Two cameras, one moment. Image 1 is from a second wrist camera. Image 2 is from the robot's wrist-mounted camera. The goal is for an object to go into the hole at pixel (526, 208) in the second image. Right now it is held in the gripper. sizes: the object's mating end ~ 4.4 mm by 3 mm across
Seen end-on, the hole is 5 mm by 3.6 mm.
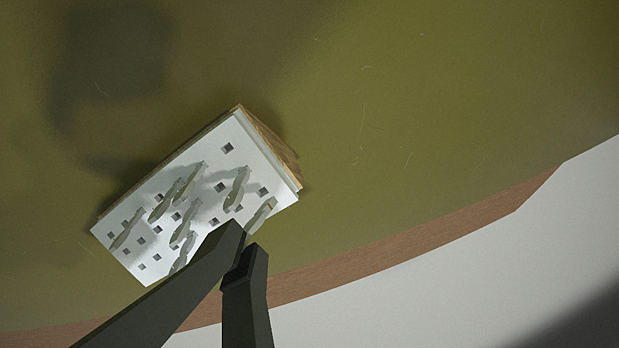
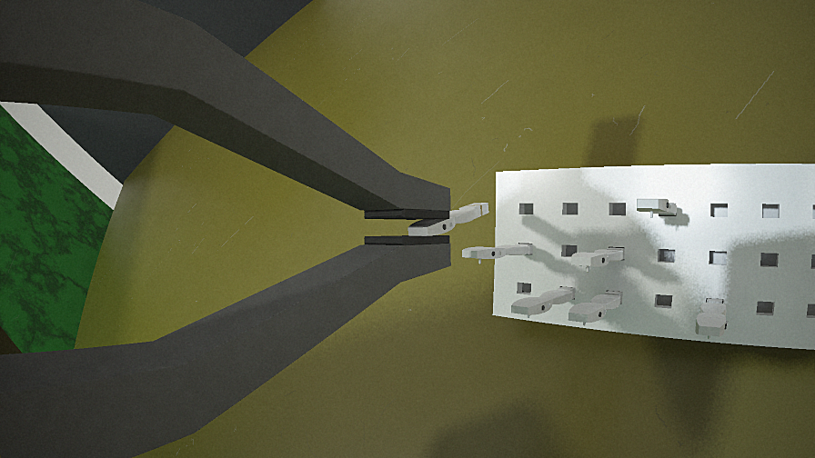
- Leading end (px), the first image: (271, 200)
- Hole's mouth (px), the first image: (262, 192)
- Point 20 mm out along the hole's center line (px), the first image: (256, 216)
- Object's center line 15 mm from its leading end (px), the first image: (257, 220)
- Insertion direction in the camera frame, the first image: [-0.01, -0.42, 0.91]
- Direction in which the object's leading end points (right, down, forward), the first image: [0.26, -0.40, 0.88]
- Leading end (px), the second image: (481, 207)
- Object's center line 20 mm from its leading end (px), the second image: (456, 217)
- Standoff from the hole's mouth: 15 mm
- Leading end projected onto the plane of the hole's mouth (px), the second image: (505, 209)
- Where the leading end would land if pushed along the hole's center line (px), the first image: (275, 183)

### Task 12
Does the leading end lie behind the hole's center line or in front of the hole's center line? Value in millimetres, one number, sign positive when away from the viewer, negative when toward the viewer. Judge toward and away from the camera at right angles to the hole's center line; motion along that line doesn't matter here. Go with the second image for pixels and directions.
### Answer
7

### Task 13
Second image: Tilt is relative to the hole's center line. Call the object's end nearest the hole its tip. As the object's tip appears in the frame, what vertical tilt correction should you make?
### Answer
Tip tilted down

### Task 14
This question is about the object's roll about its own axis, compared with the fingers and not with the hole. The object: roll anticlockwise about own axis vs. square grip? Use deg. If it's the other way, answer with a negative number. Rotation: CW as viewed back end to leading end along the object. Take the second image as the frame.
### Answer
1

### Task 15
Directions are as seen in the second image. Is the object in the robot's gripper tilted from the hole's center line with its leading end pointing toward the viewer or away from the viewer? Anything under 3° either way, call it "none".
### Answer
Away

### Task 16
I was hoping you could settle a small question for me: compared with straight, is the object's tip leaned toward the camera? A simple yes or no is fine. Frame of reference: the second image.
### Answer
No

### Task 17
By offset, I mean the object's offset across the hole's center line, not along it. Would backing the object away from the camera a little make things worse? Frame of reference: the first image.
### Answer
No
